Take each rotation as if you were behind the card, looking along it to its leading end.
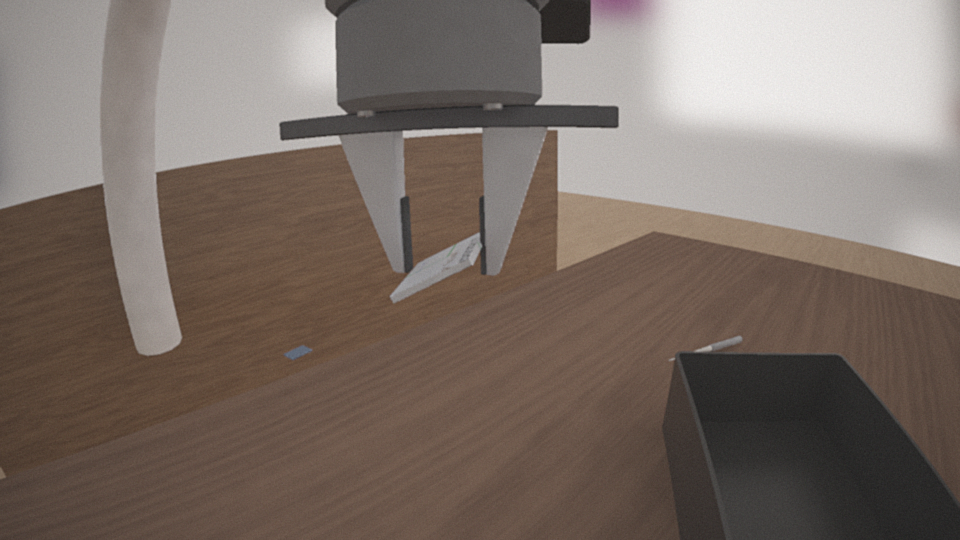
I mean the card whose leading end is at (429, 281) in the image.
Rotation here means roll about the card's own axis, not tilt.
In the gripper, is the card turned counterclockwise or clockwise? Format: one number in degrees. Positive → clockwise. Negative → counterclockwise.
26.8
